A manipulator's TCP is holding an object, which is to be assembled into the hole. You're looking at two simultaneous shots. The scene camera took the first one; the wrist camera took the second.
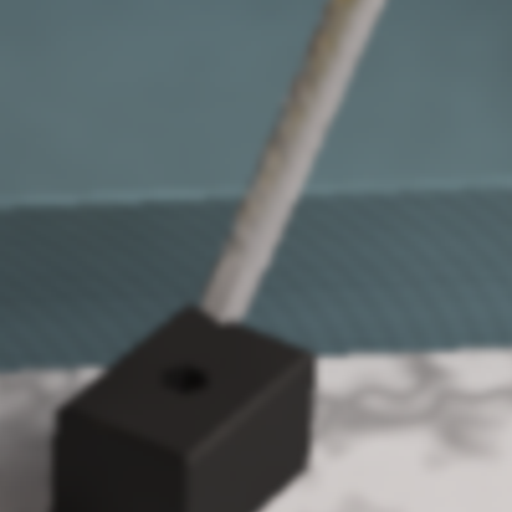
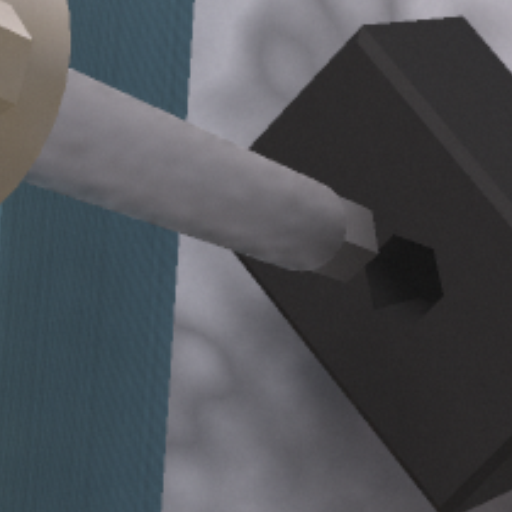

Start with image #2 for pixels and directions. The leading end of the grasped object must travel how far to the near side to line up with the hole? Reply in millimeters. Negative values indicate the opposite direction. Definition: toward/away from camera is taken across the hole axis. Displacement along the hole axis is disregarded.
-1
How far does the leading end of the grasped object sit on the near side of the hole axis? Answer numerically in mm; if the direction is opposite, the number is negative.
1
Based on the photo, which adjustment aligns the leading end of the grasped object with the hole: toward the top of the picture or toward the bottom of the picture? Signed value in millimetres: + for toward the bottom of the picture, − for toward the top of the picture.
4
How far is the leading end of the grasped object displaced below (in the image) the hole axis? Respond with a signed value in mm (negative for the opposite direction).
-4
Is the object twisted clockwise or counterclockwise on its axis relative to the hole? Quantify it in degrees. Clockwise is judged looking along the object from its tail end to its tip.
0 degrees
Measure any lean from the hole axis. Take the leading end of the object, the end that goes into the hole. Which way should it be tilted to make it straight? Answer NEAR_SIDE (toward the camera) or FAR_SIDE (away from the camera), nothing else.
NEAR_SIDE
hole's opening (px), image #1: (184, 379)
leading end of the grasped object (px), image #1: (221, 307)
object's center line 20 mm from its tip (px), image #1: (270, 194)
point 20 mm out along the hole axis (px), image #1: (191, 246)
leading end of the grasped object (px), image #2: (340, 240)
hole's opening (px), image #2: (403, 279)
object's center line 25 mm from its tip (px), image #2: (238, 200)
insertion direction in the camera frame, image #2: [0.41, 0.07, 0.91]
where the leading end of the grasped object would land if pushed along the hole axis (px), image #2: (408, 223)
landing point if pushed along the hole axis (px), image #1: (216, 378)
